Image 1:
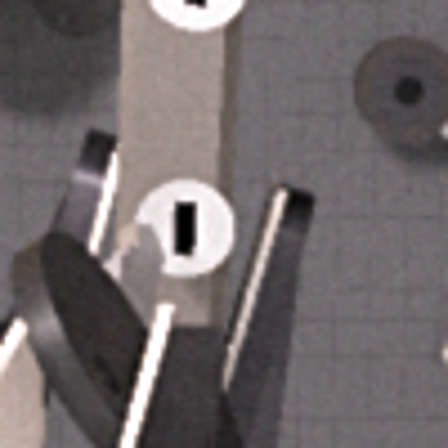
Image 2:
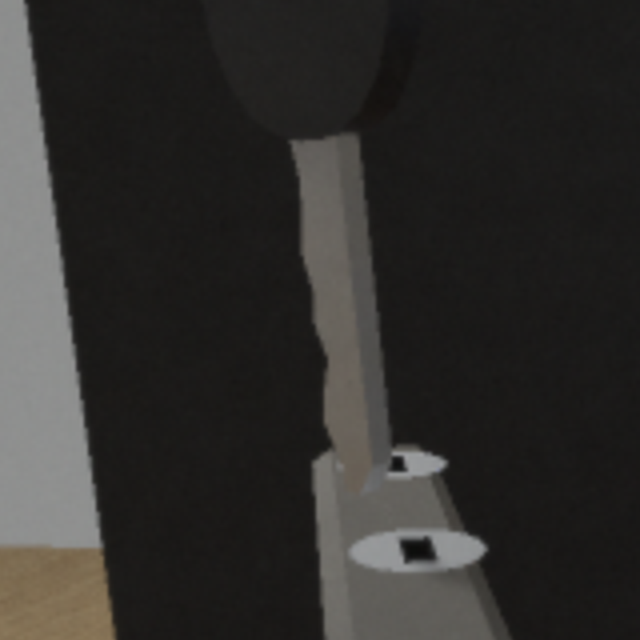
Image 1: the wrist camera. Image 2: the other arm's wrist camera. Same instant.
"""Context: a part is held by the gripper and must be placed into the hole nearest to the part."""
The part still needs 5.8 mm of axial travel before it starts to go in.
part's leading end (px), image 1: [146, 233]
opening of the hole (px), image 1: [184, 228]
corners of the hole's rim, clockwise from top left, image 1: [174, 200], [198, 201], [195, 257], [171, 255]
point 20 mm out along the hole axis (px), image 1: [182, 276]
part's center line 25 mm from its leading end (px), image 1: [123, 296]
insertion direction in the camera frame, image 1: [-0.04, -0.30, 0.95]
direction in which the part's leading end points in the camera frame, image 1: [0.01, -0.30, 0.96]
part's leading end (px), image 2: [363, 490]
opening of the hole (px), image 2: [417, 550]
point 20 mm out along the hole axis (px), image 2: [409, 332]
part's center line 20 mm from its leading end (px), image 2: [336, 263]
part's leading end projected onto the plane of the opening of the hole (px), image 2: [366, 549]
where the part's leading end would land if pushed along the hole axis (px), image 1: [148, 220]
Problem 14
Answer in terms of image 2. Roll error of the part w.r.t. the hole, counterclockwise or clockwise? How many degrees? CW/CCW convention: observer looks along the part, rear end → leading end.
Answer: 34° counterclockwise
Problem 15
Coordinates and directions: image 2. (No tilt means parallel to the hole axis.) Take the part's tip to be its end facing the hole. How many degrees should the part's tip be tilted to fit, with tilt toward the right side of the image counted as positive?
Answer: -3°
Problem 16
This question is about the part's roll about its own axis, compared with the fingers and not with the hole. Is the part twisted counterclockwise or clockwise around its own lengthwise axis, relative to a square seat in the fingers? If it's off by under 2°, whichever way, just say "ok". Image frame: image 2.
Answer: counterclockwise
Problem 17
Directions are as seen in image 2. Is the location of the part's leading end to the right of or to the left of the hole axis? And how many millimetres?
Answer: 5 mm left
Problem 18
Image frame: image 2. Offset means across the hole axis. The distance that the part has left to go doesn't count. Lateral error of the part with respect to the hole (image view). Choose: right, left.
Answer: Left
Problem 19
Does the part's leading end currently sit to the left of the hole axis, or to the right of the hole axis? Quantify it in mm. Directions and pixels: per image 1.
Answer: 5 mm left
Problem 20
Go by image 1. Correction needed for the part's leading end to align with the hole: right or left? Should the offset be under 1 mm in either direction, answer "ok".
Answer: right
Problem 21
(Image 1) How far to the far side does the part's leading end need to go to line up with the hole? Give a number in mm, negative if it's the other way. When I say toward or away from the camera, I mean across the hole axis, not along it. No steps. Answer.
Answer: 1
